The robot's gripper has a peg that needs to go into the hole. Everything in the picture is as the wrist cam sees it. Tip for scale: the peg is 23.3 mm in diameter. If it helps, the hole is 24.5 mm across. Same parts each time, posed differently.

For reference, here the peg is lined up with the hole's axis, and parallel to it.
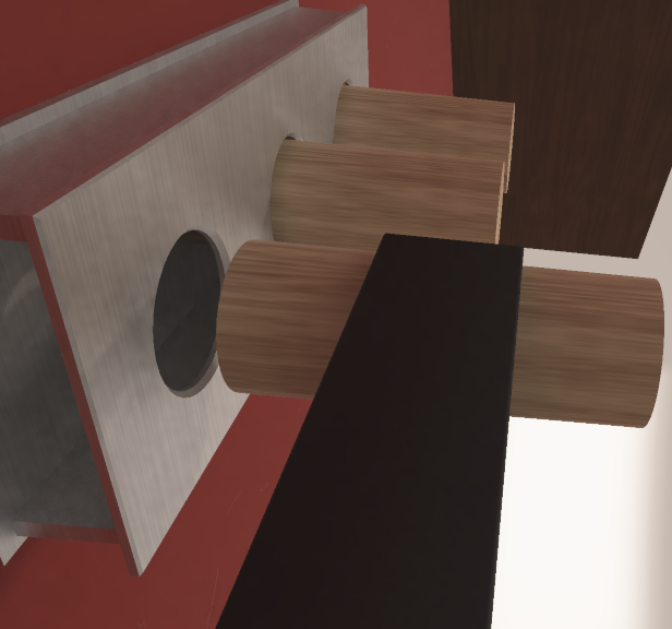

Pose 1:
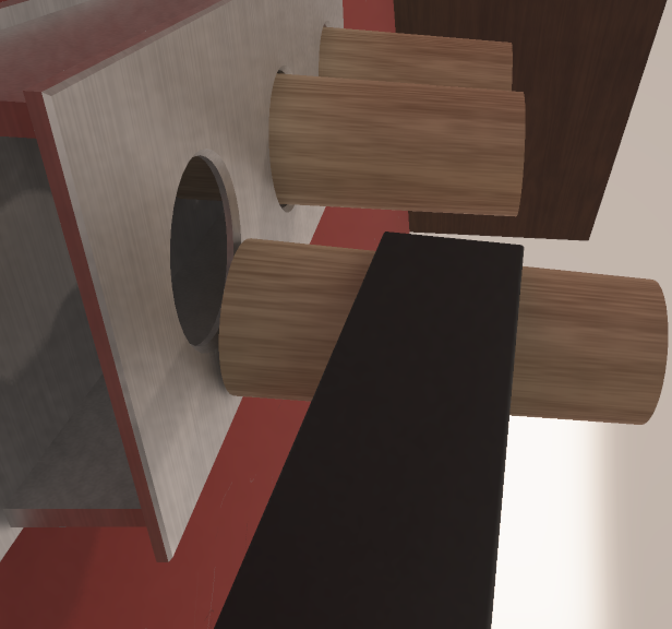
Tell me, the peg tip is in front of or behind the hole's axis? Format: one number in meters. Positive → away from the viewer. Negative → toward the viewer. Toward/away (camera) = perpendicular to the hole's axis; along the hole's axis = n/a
0.0127
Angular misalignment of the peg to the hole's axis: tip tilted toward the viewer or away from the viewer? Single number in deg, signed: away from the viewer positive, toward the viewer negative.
-1
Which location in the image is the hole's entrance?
(210, 252)
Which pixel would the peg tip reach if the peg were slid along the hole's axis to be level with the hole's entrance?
(238, 316)
